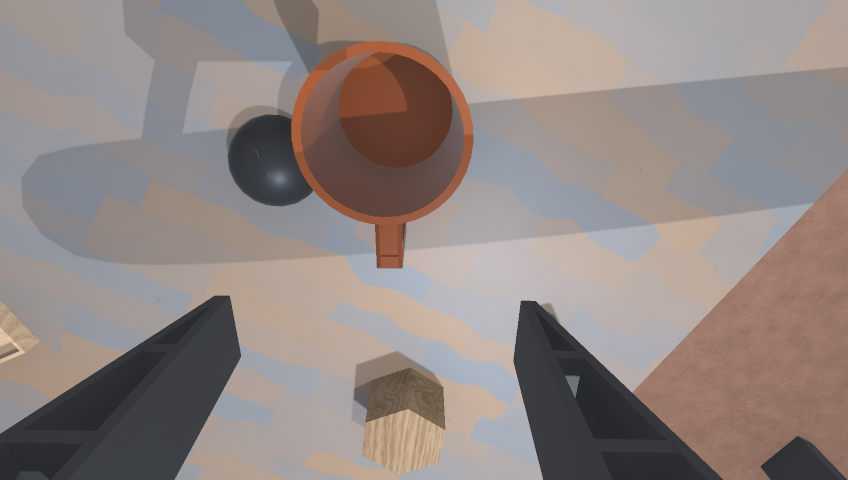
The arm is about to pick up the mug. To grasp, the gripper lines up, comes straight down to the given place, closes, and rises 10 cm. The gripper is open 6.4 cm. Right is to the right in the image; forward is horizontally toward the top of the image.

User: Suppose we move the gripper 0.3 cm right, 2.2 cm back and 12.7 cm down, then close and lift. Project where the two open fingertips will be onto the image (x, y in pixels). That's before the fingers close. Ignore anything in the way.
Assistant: (346, 217) and (471, 219)

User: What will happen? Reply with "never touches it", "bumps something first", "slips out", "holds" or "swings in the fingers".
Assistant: holds
